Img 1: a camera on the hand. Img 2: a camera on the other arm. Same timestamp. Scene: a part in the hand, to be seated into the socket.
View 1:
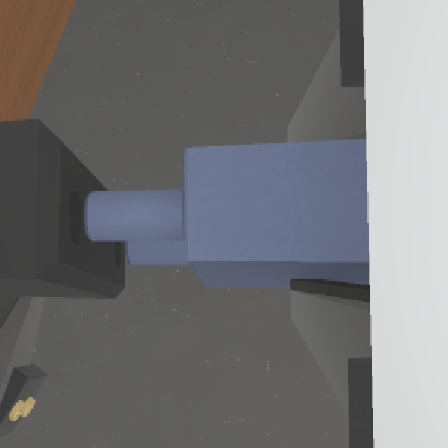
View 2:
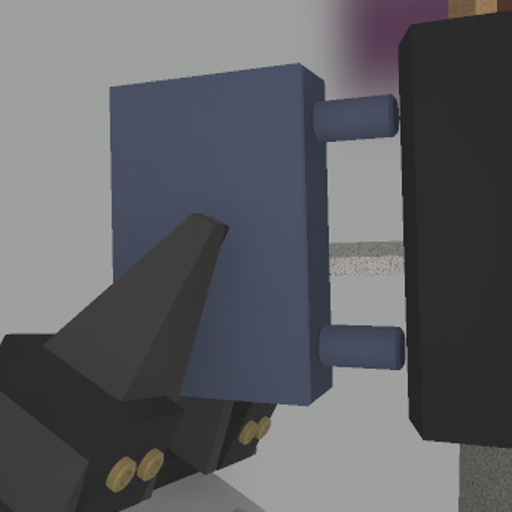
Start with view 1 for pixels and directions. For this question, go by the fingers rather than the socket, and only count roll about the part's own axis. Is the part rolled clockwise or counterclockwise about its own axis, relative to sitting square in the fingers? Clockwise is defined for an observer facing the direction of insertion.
clockwise
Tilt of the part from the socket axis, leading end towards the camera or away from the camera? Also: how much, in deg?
0 degrees
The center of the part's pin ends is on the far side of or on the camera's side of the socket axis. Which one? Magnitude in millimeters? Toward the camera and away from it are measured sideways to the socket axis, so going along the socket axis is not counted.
0.1 mm to the camera's side
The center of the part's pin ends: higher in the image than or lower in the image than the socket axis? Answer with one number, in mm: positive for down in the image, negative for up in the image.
-0.1
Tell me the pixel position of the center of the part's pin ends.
(110, 233)
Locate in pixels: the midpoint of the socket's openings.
(100, 234)
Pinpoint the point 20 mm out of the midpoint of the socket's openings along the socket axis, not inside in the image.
(229, 233)
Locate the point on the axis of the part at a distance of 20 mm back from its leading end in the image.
(241, 232)
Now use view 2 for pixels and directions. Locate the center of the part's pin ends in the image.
(399, 231)
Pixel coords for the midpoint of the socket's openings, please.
(410, 230)
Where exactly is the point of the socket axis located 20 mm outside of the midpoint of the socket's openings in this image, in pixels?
(291, 233)
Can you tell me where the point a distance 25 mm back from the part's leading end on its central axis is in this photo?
(254, 234)
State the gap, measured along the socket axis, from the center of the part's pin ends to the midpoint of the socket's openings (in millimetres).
1.8
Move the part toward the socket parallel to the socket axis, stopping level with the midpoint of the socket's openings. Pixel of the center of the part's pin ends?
(410, 231)
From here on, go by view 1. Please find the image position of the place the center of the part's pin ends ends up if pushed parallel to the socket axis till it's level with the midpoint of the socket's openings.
(100, 233)
